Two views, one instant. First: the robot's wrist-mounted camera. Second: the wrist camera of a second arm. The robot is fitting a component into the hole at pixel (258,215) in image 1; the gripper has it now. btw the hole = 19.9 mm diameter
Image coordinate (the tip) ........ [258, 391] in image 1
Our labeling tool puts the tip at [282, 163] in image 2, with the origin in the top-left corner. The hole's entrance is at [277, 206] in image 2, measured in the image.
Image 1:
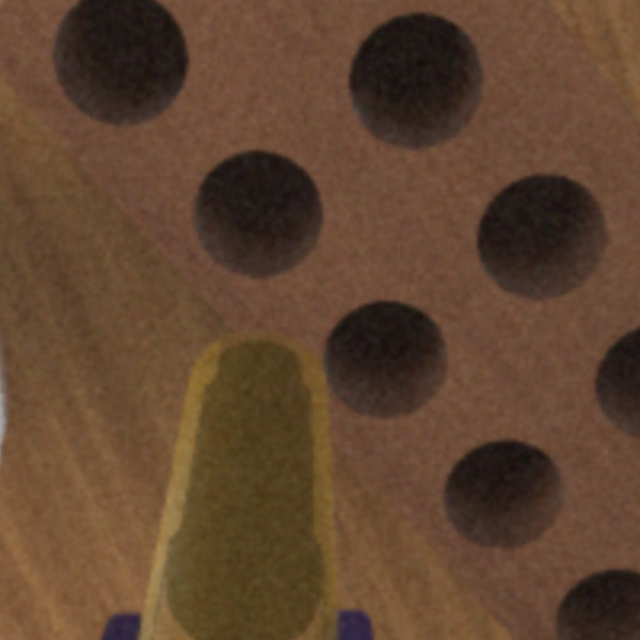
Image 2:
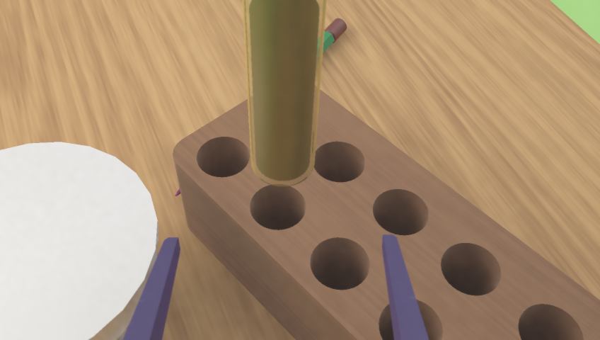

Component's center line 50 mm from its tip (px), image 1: [244, 568]
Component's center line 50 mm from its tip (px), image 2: [284, 23]
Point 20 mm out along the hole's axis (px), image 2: [277, 171]
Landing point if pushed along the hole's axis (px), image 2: [281, 238]
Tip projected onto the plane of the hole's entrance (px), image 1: [265, 299]

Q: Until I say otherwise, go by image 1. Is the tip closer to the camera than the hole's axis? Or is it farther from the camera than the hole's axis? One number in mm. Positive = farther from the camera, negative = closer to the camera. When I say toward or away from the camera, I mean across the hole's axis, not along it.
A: 13

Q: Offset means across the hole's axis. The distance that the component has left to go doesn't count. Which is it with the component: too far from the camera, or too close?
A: Too far from the camera, 13 mm.

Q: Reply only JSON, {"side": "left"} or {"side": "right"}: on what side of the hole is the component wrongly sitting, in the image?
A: {"side": "right"}

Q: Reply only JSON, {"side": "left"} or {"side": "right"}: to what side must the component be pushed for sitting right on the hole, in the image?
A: {"side": "left"}
